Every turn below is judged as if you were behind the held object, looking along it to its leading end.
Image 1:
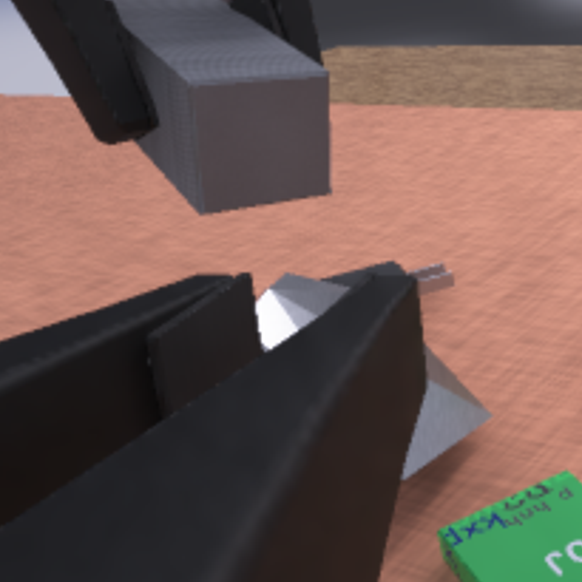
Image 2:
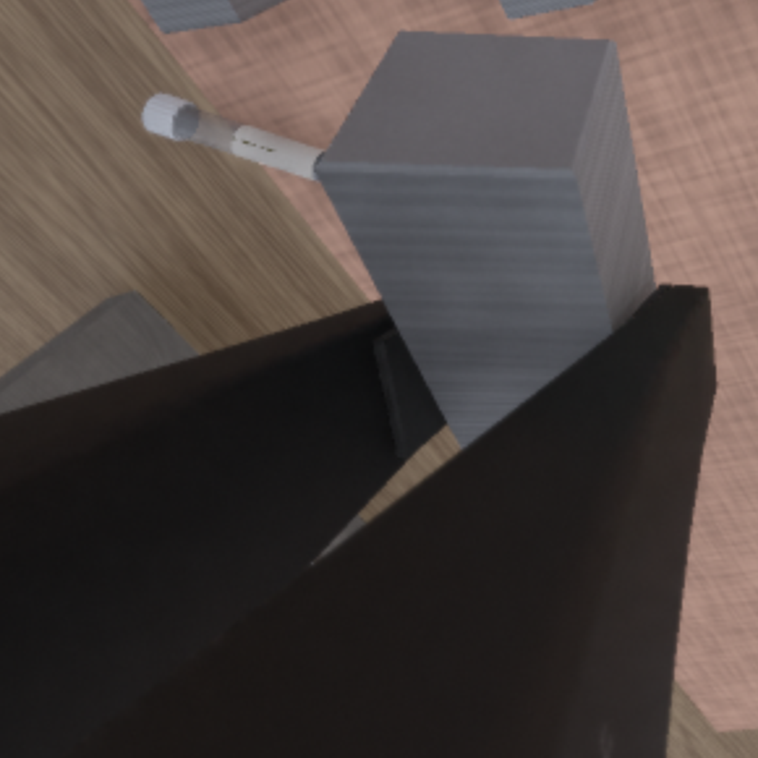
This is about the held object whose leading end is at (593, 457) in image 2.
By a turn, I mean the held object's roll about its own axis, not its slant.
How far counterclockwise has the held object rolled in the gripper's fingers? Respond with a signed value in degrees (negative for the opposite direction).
5
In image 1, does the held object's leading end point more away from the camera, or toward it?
Toward
